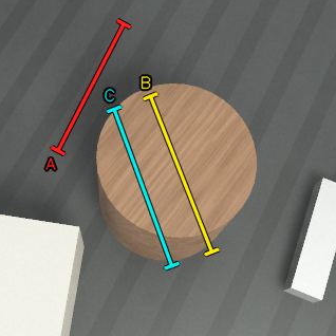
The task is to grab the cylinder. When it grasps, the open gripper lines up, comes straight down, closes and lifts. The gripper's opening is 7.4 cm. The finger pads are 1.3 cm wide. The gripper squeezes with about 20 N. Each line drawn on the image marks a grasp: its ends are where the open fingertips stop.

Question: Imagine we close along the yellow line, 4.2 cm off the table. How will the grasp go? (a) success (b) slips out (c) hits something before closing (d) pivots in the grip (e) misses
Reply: a
